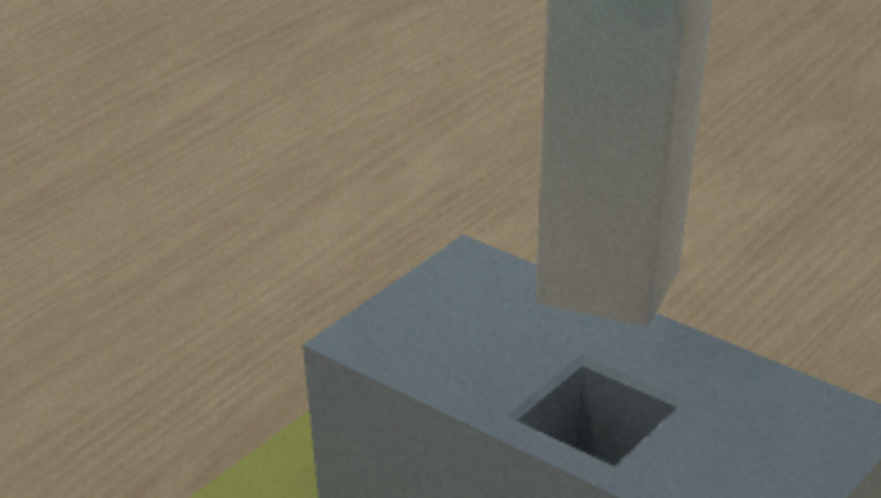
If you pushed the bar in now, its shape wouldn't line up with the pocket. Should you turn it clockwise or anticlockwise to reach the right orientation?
Turn it clockwise.
